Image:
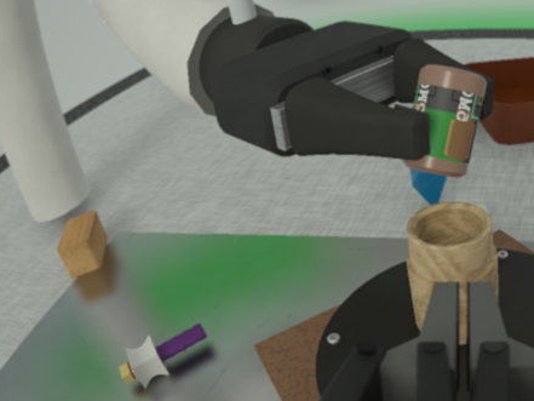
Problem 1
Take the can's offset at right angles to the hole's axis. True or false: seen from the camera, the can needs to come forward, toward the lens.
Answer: True

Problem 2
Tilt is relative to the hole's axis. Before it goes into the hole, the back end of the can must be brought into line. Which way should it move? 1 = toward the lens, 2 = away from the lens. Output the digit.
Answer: 1

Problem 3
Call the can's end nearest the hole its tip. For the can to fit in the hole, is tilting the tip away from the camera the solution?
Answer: Yes

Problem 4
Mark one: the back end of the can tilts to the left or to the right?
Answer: right

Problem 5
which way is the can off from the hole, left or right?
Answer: left

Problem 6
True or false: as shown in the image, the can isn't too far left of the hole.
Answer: False
